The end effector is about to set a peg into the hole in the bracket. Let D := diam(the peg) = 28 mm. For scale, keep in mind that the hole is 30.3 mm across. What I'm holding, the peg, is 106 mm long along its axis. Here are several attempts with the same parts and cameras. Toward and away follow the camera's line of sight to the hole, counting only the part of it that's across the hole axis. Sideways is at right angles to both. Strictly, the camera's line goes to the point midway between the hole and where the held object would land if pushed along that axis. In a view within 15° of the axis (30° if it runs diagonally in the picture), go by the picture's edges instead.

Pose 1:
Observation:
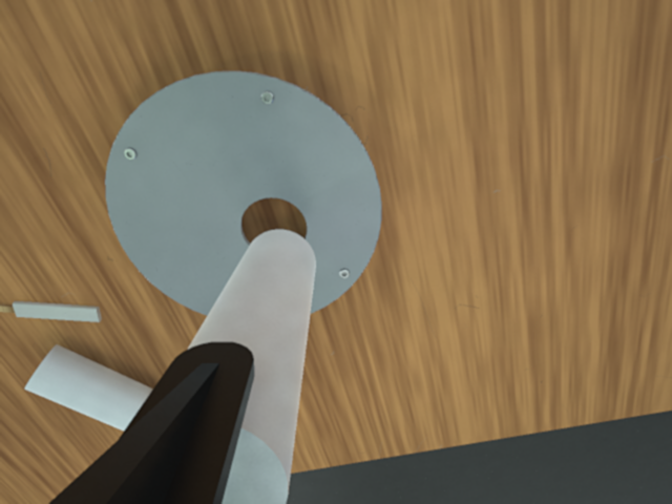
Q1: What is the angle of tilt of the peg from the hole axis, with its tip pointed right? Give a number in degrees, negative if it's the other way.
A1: 3
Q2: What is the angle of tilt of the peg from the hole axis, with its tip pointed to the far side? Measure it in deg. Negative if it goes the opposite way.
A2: 10
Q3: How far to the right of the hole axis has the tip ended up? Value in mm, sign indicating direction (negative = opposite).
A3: 6.0
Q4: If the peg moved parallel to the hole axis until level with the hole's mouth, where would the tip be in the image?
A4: [287, 229]
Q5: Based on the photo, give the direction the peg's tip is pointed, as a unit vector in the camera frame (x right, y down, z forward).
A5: [0.00, -0.33, 0.95]

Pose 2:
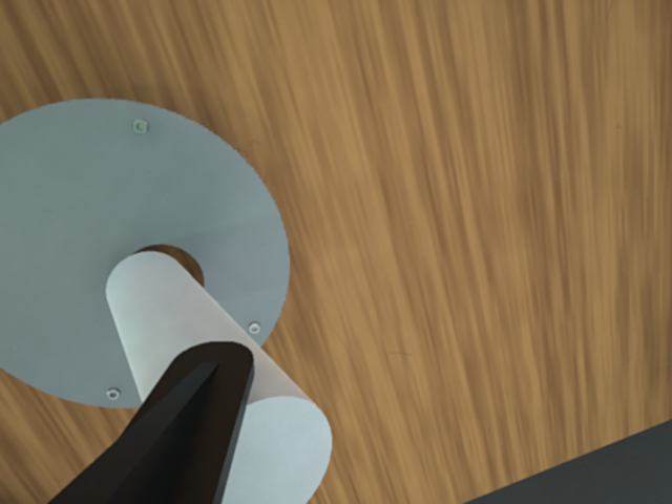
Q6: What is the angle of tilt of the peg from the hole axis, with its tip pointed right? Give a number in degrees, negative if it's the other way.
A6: -17
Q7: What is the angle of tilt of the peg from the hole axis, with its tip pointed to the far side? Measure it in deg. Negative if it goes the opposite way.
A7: 13
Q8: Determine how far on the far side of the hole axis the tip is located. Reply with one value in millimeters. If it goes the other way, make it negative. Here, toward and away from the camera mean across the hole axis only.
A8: 2.1
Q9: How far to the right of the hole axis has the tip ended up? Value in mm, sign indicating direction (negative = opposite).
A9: -3.7
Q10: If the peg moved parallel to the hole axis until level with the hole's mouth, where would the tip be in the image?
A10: [151, 282]
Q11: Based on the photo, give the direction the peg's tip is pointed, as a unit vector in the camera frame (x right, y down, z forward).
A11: [-0.53, -0.23, 0.81]

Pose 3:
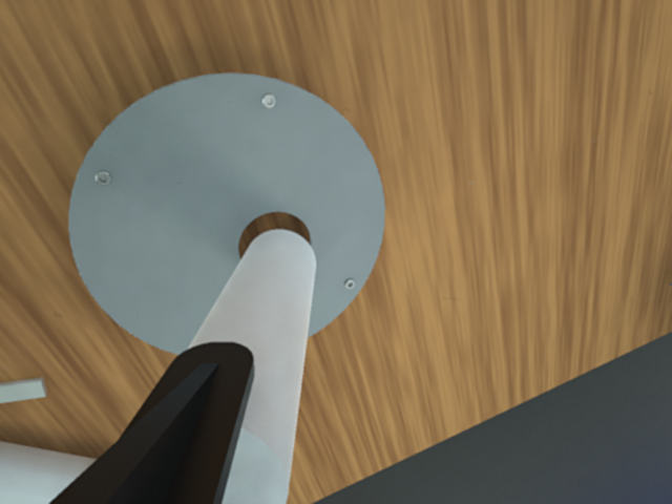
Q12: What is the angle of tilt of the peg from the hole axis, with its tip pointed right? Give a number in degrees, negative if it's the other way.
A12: 14
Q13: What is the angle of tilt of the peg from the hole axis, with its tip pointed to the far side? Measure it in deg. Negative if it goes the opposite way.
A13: 13
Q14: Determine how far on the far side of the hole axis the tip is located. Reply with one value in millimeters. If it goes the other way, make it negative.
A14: 2.6
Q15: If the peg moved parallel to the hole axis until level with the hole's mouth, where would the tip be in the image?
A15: [275, 252]
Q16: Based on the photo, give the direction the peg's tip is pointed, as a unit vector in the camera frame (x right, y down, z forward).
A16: [0.00, -0.33, 0.95]

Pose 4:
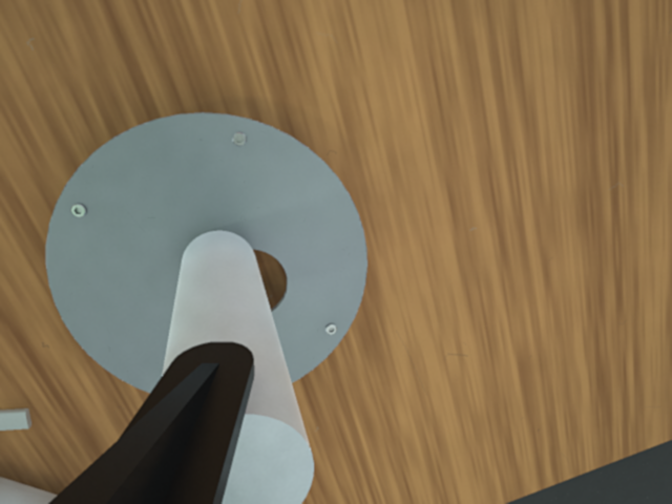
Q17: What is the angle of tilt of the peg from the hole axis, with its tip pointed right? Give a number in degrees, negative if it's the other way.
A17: -5
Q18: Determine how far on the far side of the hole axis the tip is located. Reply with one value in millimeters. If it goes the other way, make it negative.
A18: -7.9
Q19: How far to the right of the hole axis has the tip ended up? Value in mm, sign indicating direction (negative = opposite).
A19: -12.5
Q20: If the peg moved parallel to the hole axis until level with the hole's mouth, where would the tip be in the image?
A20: [220, 263]
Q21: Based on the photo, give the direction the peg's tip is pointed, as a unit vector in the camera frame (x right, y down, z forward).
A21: [-0.26, -0.32, 0.91]

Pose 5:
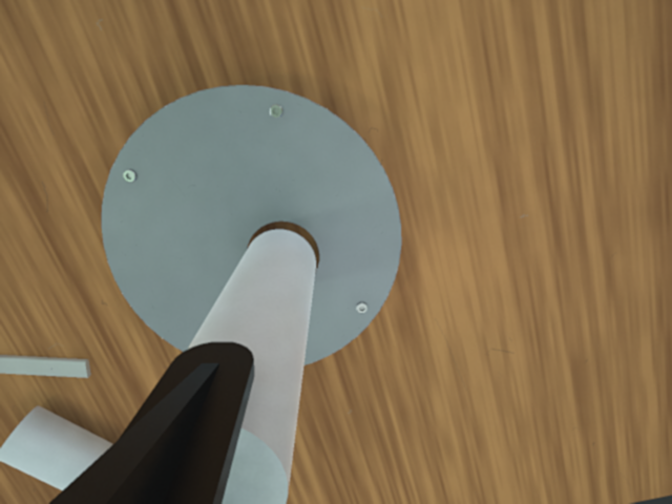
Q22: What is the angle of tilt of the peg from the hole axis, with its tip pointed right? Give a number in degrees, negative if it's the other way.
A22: 0
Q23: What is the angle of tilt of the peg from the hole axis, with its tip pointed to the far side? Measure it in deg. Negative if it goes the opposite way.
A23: 0
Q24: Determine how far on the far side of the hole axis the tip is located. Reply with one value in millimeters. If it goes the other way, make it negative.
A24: 0.0
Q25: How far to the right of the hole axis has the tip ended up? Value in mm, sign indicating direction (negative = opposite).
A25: 0.0
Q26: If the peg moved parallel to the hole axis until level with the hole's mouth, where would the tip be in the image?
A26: [282, 256]
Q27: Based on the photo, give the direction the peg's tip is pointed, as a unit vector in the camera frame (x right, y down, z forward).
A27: [0.00, -0.33, 0.95]

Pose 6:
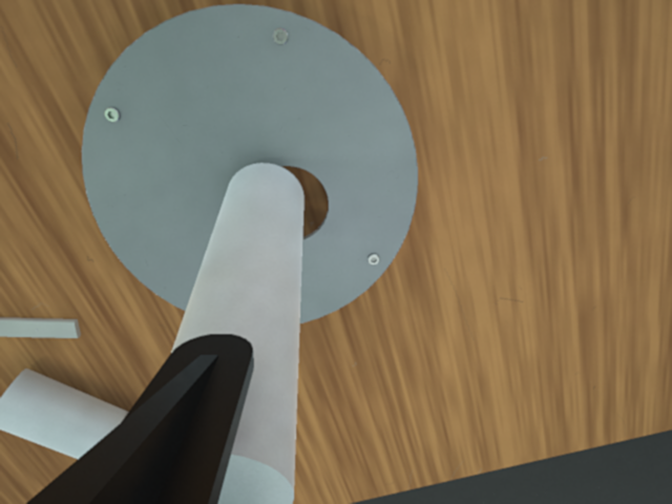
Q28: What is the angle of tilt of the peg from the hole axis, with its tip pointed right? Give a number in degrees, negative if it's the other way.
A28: -2
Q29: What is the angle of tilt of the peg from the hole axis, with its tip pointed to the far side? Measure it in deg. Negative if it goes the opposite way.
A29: -10
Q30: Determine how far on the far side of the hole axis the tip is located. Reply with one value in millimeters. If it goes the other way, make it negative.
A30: -1.6
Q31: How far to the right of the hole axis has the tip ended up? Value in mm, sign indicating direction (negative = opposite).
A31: -8.8
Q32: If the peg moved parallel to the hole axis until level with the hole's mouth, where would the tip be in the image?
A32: [266, 196]
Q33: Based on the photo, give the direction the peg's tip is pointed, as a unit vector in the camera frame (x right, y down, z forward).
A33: [-0.04, -0.58, 0.81]

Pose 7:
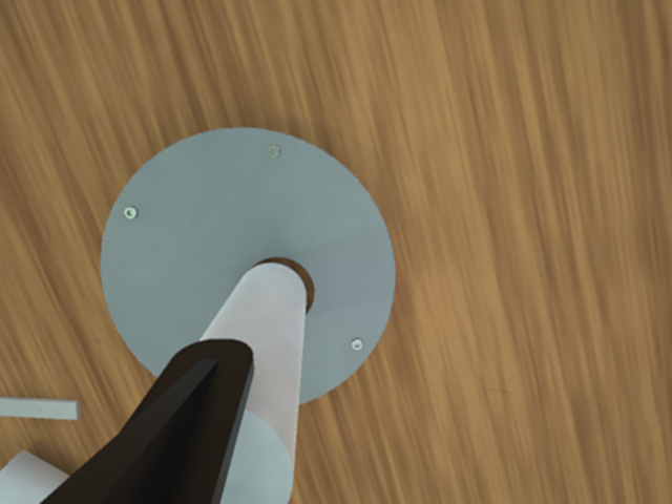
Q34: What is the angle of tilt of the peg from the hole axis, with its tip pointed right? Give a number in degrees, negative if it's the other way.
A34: -2
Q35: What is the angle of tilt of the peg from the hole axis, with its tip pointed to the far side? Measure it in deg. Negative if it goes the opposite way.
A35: 3
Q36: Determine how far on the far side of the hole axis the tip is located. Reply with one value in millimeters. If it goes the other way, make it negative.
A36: 0.9
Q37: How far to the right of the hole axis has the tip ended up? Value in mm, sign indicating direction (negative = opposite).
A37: -1.8
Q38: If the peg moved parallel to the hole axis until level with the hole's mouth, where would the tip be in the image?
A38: [273, 292]
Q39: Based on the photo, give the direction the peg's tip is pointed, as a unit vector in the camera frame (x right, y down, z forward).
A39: [-0.05, -0.18, 0.98]

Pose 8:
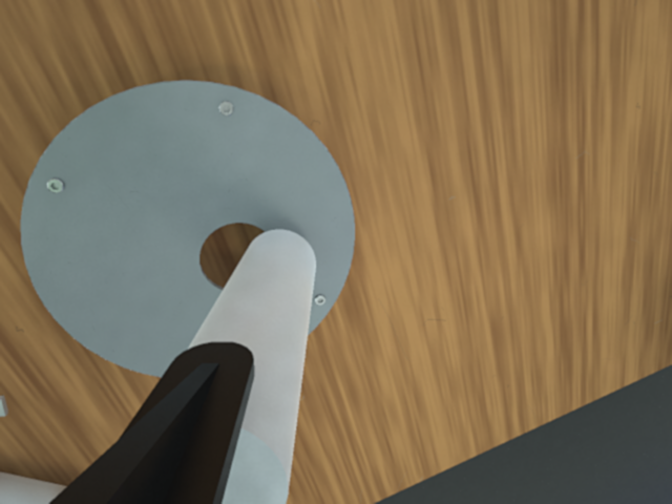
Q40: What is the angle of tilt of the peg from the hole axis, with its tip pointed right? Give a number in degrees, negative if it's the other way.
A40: 15
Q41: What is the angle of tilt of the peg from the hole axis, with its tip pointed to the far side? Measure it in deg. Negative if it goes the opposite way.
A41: 7
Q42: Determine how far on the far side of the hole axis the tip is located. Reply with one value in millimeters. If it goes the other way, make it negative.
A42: 4.1
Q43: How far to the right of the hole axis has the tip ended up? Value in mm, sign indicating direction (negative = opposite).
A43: 15.1
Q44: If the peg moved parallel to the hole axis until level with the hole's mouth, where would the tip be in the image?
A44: [278, 257]
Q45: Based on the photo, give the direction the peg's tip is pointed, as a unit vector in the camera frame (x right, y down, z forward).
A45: [0.00, -0.33, 0.95]
